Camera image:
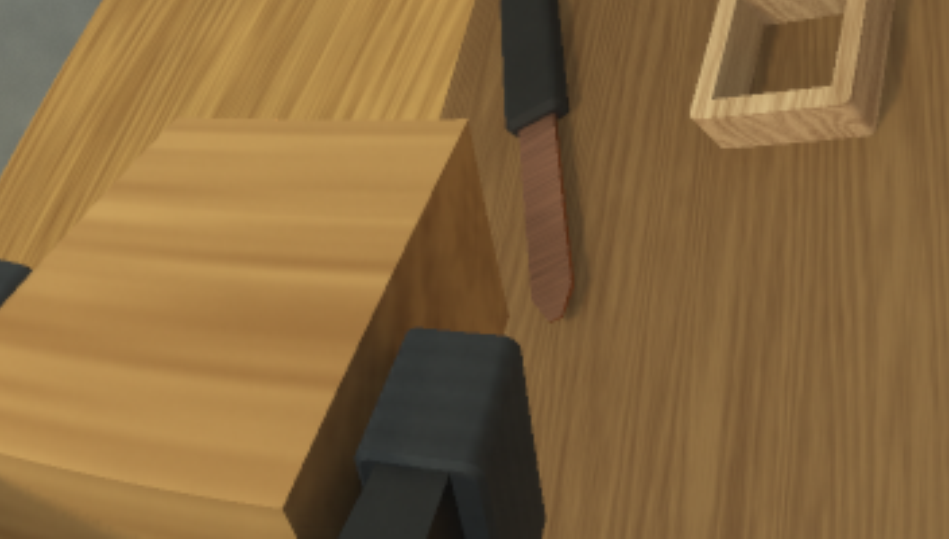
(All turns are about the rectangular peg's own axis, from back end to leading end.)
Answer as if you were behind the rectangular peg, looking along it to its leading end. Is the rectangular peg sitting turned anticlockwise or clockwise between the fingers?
Anticlockwise
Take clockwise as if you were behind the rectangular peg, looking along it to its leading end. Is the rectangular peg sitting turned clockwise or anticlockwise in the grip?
Anticlockwise
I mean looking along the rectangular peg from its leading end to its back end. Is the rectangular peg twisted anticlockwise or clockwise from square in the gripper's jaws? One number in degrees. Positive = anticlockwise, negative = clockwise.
-4.4
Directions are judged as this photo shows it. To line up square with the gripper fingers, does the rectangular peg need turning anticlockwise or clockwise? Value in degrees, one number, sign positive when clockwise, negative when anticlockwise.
+4.4
